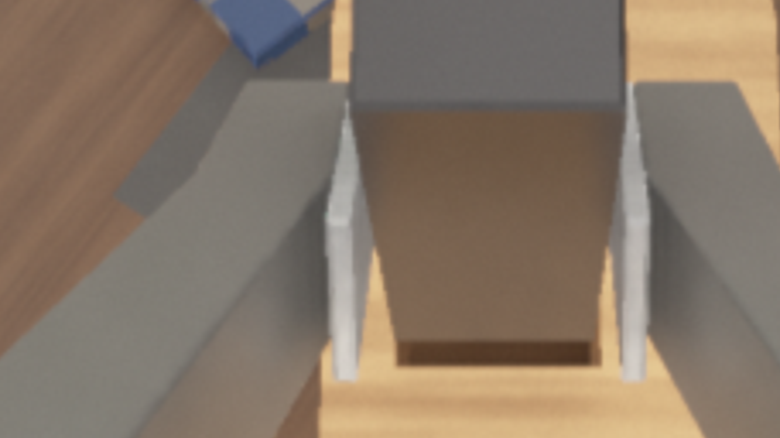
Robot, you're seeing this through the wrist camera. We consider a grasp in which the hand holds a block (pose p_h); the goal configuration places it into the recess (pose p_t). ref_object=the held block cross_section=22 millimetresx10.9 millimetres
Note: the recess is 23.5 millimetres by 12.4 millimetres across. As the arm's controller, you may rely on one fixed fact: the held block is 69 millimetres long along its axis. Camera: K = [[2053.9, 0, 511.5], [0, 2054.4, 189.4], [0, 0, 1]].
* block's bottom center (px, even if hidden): [494, 294]
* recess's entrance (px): [498, 315]
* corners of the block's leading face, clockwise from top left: [401, 252], [587, 253], [588, 336], [399, 336]
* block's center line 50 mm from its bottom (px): [490, 131]
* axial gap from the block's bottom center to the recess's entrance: 9.0 mm
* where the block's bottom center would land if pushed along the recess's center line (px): [495, 316]
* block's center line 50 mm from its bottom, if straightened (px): [489, 134]
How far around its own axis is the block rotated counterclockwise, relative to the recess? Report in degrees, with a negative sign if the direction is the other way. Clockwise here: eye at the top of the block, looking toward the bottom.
0.0
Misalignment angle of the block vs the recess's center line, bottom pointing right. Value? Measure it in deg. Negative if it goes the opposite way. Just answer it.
-0.1
